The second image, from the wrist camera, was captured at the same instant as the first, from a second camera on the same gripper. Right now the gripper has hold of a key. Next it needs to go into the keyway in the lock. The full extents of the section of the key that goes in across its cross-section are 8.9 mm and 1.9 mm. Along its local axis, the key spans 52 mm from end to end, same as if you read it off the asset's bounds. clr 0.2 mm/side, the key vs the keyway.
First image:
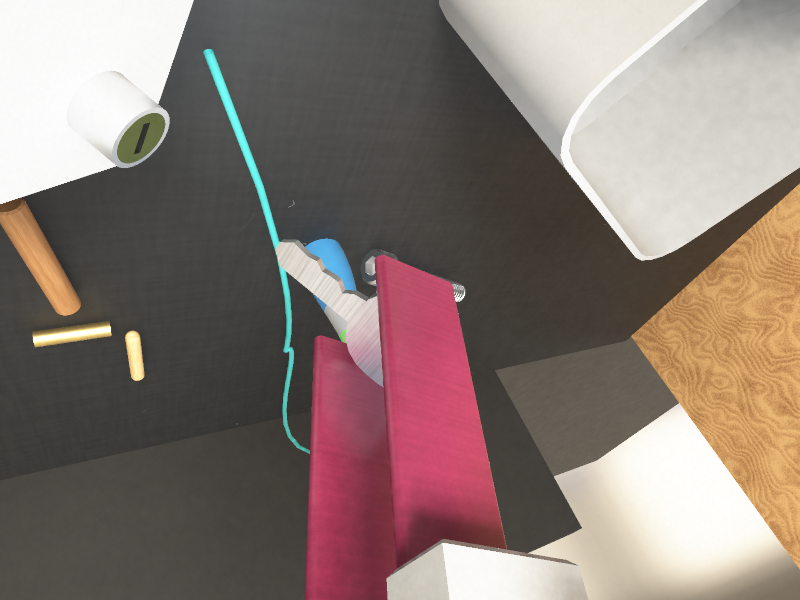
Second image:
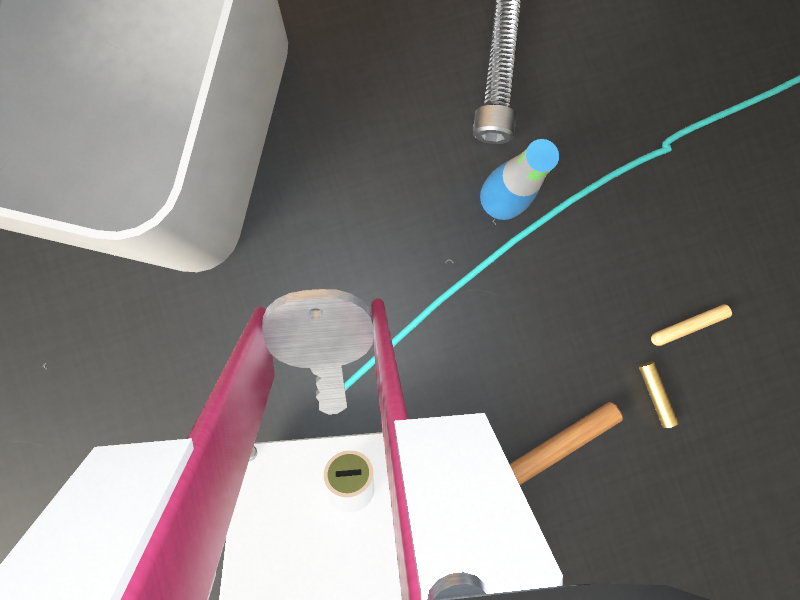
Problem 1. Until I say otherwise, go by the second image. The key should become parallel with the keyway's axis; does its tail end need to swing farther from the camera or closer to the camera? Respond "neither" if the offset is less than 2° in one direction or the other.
neither
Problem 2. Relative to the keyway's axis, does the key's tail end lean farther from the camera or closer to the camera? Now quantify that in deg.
0°
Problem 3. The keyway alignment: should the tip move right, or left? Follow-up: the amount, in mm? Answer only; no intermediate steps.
right, 1.9 mm
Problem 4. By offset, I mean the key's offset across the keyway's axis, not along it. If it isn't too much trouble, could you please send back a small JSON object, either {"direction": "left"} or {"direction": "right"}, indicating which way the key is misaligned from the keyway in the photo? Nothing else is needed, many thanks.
{"direction": "left"}
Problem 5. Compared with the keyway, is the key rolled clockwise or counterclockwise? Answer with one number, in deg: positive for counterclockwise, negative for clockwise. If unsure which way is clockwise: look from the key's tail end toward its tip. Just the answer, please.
0
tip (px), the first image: (279, 244)
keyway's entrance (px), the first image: (141, 138)
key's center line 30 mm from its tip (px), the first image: (375, 323)
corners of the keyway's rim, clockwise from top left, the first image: (143, 123), (150, 122), (140, 152), (133, 154)
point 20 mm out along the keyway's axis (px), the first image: (206, 191)
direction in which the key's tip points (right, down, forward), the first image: [-0.77, -0.64, -0.02]
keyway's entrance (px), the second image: (348, 473)
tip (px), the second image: (332, 411)
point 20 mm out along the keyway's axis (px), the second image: (344, 446)
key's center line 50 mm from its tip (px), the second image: (313, 299)
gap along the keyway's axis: 42.0 mm
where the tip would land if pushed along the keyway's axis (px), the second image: (342, 473)
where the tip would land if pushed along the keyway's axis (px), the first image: (144, 132)
